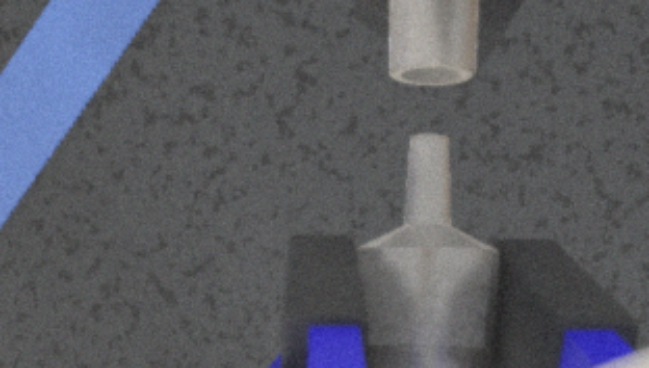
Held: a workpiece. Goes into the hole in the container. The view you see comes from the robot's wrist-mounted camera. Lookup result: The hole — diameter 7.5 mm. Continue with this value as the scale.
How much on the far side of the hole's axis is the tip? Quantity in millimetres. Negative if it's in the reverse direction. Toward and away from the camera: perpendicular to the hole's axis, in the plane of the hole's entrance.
1
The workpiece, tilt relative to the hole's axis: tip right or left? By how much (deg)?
0°
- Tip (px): [429, 137]
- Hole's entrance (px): [432, 75]
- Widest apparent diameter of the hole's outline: 63 px
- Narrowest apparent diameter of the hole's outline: 16 px
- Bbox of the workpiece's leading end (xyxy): [410, 134, 448, 140]
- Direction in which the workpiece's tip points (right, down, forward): [0.02, -0.99, -0.11]
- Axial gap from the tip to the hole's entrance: 7 mm
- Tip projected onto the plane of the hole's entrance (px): [431, 77]
